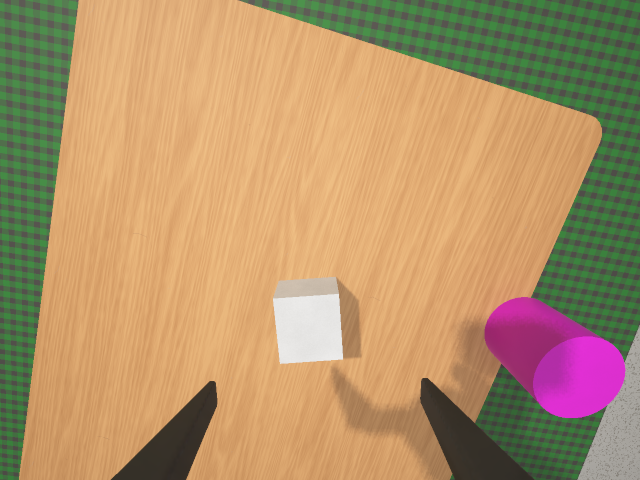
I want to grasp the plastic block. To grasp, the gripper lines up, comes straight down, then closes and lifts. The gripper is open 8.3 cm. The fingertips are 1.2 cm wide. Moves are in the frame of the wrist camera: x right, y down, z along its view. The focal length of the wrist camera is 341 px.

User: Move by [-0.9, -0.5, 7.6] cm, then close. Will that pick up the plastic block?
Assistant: No

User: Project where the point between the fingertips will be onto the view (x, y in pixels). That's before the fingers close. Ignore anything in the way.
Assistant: [305, 330]

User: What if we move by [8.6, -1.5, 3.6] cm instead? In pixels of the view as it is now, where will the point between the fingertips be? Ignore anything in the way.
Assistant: [487, 329]

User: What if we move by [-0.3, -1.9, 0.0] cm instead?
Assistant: [310, 344]

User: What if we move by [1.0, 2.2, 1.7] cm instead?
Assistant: [340, 421]

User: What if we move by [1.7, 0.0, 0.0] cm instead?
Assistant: [360, 390]

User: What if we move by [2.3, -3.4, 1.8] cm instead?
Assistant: [368, 299]

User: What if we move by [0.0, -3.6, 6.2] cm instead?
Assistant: [319, 282]

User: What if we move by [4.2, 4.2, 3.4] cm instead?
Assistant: [401, 444]

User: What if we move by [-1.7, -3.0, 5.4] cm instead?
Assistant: [289, 295]
